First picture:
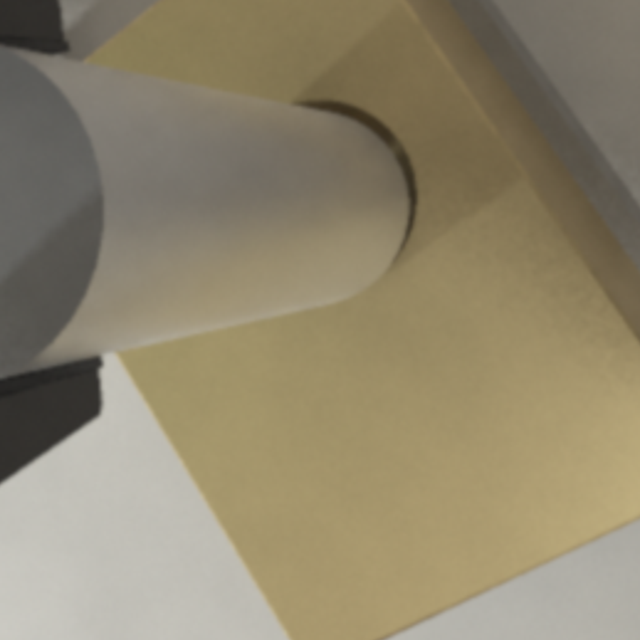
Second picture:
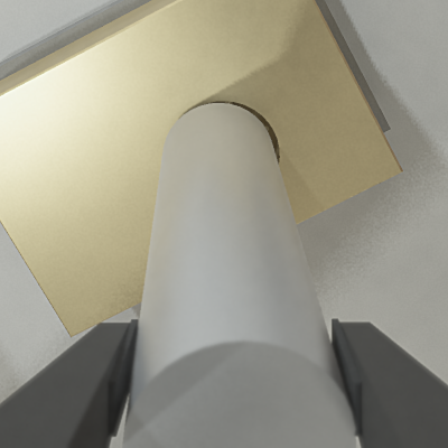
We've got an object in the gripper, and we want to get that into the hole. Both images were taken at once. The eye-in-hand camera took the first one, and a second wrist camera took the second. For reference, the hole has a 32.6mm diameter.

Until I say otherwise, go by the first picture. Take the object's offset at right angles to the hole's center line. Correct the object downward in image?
No
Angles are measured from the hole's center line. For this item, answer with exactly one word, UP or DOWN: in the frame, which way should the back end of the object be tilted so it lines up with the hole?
DOWN
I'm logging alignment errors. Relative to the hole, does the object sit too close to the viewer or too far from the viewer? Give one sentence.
It sits too far from the viewer.
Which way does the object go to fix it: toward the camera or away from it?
Toward the camera, 0.6 mm.
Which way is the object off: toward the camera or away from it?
Away from the camera, 0.6 mm.
